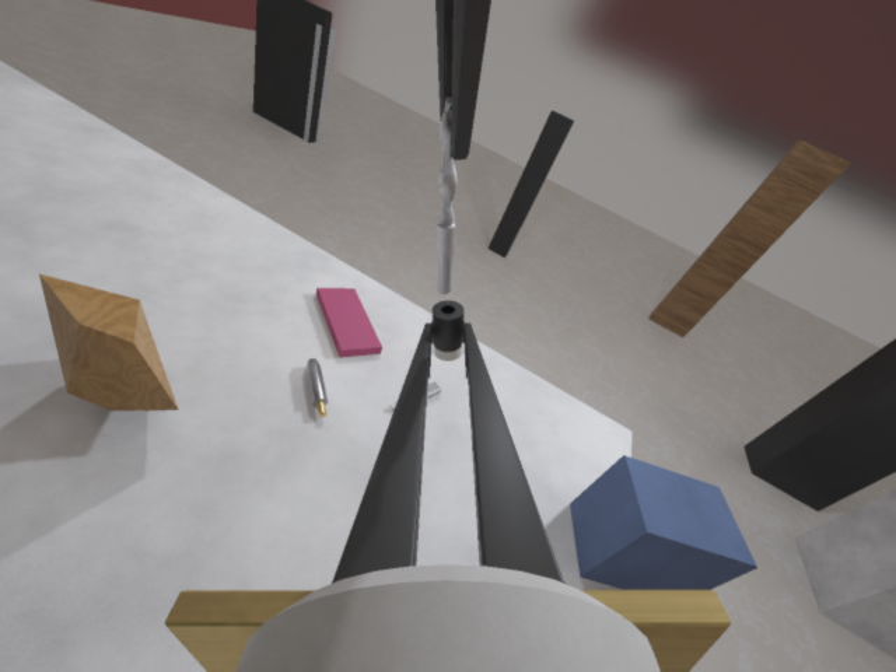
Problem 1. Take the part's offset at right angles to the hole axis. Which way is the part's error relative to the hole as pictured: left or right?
Left

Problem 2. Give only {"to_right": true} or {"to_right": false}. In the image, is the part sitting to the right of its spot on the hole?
{"to_right": false}

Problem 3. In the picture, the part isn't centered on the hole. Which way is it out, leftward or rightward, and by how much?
Leftward, 2 mm

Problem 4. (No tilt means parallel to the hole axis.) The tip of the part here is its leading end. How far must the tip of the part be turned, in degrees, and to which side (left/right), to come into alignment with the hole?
2 degrees, right

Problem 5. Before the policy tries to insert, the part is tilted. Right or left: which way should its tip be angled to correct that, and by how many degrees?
Right, 2 degrees

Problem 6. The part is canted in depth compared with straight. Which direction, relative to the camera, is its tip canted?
Away from the camera

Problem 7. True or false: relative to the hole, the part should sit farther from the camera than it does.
True
